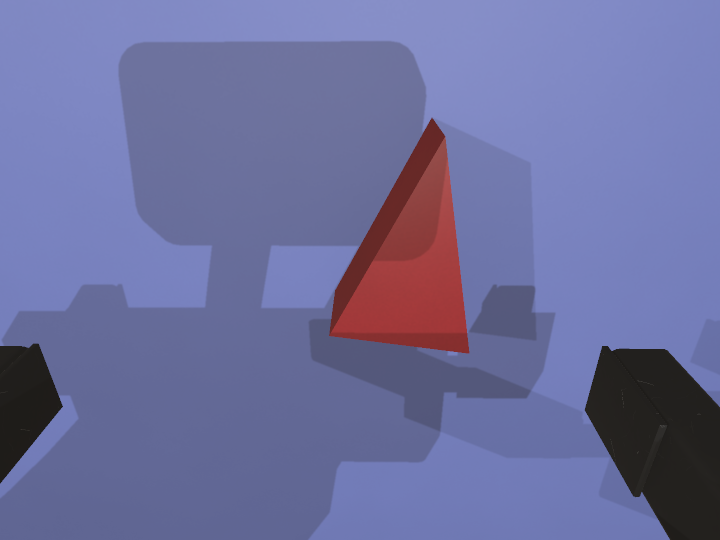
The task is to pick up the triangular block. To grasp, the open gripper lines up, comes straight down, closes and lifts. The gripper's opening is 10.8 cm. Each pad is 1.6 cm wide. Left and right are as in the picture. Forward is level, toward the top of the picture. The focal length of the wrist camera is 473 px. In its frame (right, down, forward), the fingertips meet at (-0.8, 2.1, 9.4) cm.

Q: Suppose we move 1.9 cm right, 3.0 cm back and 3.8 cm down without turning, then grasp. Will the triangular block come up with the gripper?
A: No.

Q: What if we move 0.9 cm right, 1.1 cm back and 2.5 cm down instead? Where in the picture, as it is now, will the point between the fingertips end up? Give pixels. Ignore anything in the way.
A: (363, 346)

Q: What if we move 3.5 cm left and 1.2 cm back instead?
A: (158, 420)

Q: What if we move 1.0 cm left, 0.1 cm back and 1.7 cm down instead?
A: (284, 332)
